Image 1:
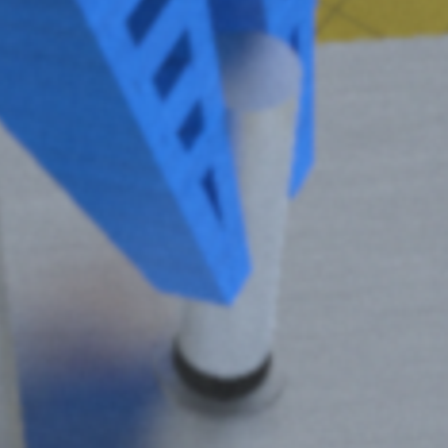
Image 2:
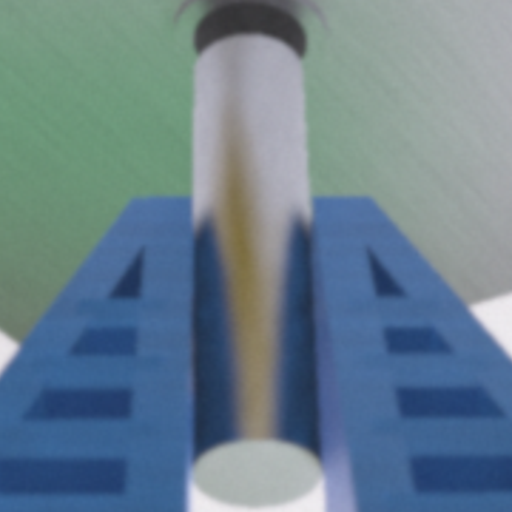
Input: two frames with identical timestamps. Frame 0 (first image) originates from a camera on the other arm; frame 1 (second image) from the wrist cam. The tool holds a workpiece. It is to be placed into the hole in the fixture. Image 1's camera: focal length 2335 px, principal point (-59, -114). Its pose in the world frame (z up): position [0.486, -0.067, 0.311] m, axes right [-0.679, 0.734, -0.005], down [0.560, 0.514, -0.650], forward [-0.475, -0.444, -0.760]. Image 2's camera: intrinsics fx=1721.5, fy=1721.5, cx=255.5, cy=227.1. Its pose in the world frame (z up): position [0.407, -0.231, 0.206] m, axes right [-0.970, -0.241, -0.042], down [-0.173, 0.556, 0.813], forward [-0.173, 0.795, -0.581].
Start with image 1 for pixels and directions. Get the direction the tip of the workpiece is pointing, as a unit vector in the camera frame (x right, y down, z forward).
[0.03, 0.71, 0.70]

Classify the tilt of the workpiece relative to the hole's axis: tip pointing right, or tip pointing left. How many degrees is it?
Right, 3°

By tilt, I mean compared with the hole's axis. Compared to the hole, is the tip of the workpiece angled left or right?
Right.

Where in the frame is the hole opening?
(221, 355)

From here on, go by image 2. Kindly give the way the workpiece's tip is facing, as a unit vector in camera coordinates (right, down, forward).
[-0.02, -0.77, 0.63]

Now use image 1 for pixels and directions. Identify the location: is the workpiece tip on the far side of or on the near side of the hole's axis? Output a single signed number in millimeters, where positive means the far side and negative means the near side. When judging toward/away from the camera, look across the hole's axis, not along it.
0.0

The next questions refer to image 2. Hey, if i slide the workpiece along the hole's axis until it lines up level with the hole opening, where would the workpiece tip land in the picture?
(250, 41)

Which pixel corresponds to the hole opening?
(250, 41)

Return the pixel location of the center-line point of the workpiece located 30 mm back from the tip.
(254, 372)

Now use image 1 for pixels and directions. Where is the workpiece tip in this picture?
(224, 336)

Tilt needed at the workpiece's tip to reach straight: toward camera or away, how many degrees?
Away, 4°

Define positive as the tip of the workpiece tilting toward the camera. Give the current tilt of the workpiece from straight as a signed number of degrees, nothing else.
4

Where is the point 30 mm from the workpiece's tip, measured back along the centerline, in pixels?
(242, 135)

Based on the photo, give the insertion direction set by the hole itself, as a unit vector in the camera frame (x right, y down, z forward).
[0.00, 0.65, 0.76]

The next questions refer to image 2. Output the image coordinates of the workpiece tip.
(248, 73)

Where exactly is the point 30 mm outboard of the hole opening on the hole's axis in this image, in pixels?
(232, 344)

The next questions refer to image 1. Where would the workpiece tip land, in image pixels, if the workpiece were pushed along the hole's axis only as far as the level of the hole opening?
(220, 355)

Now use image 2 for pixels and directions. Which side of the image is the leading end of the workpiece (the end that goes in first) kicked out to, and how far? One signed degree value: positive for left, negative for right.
3°

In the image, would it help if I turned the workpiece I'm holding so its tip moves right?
Yes
